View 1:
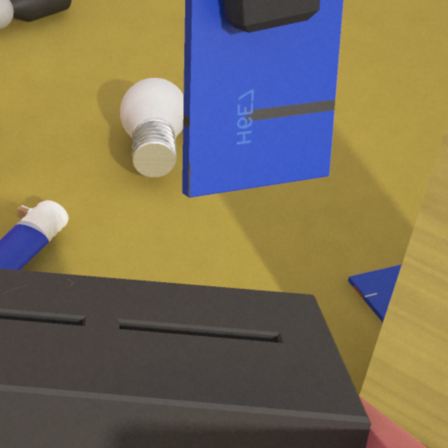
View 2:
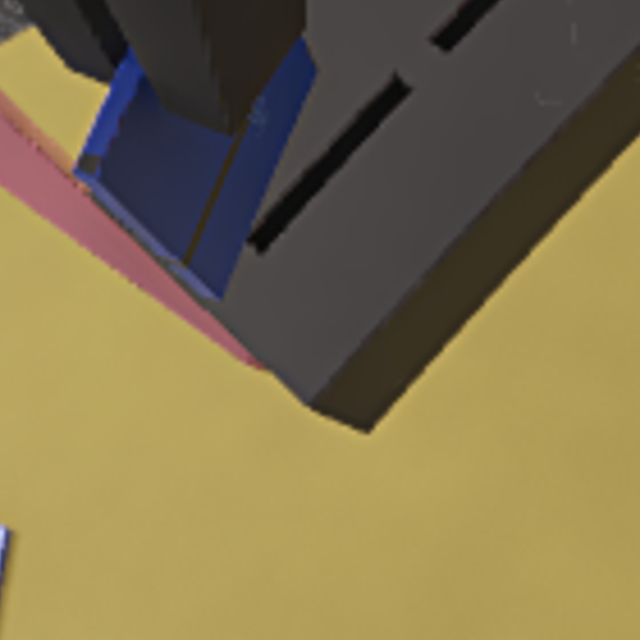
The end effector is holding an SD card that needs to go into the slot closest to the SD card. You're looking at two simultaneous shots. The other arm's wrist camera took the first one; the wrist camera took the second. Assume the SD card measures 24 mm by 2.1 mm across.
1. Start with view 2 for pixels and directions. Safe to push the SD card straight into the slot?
Not yet. Swing the SD card's back end 4° left and 4° down in the image, pivoting on its leading end. Turn it 23° clockwise, as seen from its back end. Move the SD card 8.7 mm up in the image. Then slide it straight in.
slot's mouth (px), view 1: (198, 330)
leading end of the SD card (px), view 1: (257, 185)
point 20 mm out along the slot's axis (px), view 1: (215, 209)
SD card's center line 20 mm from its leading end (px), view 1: (263, 51)
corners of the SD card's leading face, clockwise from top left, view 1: (181, 194), (321, 173), (329, 176), (188, 198)
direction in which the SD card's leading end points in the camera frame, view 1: [0.03, 0.93, 0.37]
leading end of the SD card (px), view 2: (260, 180)
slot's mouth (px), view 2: (328, 162)
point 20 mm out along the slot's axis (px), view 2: (274, 101)
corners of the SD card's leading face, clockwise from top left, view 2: (299, 66), (319, 71), (221, 302), (201, 295)
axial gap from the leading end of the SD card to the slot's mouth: 22.3 mm
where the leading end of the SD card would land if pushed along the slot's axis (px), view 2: (324, 239)
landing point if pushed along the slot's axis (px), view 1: (237, 317)
